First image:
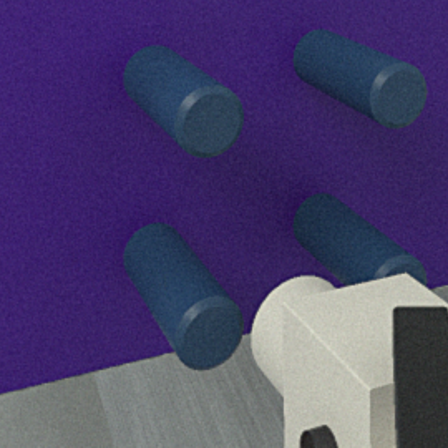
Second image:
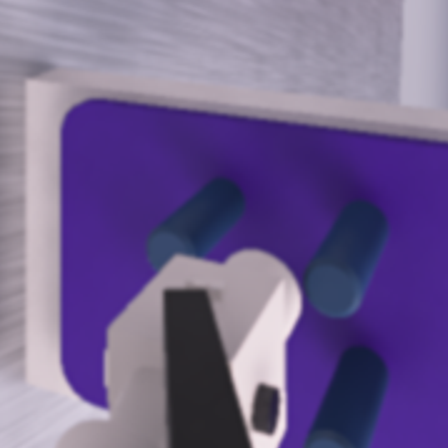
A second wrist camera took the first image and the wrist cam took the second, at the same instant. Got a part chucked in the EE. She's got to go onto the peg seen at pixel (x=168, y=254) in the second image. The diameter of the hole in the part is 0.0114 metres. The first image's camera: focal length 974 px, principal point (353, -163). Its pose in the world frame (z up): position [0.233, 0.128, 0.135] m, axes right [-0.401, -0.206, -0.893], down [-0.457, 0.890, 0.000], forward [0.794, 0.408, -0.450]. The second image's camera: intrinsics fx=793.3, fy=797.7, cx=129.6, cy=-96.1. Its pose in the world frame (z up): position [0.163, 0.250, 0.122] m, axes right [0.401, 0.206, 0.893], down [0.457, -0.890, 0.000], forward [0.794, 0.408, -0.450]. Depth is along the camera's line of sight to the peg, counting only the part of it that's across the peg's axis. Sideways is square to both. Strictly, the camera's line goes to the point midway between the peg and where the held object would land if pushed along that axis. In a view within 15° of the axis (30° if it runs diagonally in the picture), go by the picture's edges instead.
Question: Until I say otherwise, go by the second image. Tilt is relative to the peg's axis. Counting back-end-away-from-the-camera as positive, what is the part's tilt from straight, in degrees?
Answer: 2 degrees
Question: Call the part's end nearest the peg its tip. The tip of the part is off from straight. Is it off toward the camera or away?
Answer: toward
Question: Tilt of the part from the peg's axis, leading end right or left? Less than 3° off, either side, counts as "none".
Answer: none
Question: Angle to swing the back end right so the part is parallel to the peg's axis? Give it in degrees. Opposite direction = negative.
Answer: -1
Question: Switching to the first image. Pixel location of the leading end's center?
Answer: (298, 328)
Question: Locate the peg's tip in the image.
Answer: (401, 290)
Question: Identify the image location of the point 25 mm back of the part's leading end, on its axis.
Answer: (379, 412)
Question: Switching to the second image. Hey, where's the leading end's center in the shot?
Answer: (259, 291)
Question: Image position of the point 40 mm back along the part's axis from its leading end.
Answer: (168, 432)
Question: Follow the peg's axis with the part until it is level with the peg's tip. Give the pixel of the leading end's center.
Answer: (267, 280)
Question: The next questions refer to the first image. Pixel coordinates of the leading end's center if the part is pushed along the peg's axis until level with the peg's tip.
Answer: (285, 313)
